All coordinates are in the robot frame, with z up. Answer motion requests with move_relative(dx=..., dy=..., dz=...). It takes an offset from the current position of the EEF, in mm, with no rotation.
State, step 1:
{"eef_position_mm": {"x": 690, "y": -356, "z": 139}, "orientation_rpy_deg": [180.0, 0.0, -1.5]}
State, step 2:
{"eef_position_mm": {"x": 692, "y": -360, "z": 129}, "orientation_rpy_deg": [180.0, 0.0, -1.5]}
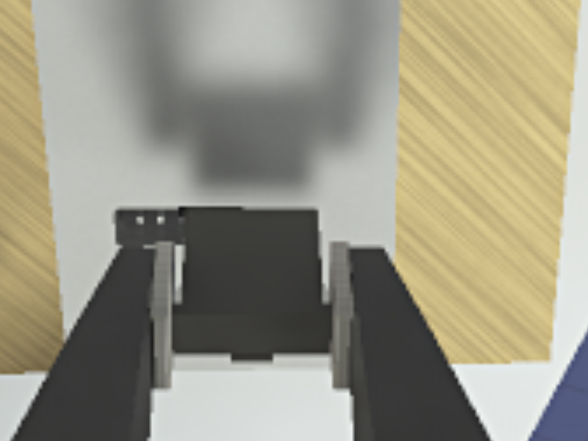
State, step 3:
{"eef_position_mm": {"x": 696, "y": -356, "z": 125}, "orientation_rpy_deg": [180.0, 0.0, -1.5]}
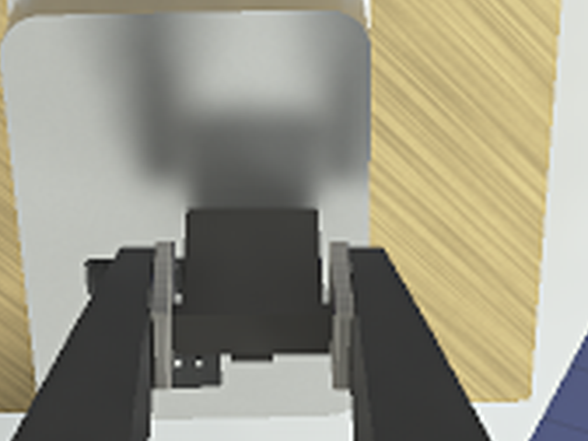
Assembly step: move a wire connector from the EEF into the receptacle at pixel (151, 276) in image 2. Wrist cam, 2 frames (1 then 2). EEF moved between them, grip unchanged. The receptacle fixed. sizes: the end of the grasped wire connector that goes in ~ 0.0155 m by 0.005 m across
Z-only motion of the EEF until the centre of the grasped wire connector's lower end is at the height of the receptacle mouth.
move_relative(dx=0, dy=0, dz=-1)
